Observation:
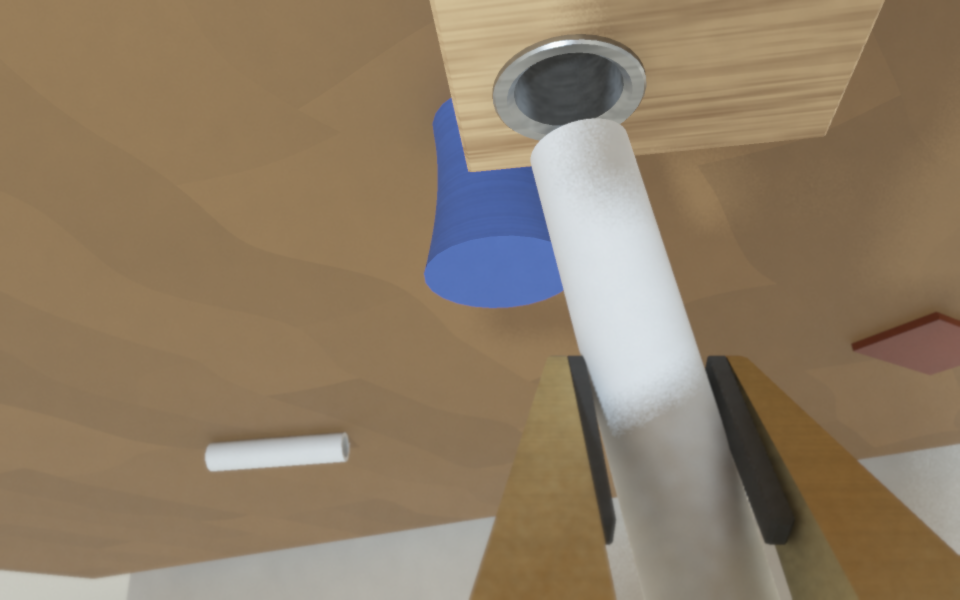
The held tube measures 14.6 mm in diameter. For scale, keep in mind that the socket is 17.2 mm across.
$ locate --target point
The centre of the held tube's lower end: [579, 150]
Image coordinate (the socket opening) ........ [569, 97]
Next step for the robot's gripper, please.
Tilt the held tube's back end 8° left, pivoting on its tip. Shift the held tube 3 mm away from the camera. Then slide it straight in.
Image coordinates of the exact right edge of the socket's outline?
[624, 89]
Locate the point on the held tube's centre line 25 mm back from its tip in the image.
[623, 301]
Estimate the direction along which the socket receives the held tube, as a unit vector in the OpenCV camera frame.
[-0.03, -0.90, 0.44]
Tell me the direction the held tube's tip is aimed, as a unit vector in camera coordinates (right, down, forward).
[-0.18, -0.89, 0.43]
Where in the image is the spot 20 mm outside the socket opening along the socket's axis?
[581, 205]
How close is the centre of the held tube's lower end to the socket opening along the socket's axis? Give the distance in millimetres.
12 mm
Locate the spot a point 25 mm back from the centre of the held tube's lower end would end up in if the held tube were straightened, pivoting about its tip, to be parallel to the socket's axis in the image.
[596, 303]
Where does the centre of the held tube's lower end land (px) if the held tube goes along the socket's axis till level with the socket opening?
[571, 85]
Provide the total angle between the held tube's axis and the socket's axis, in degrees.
8
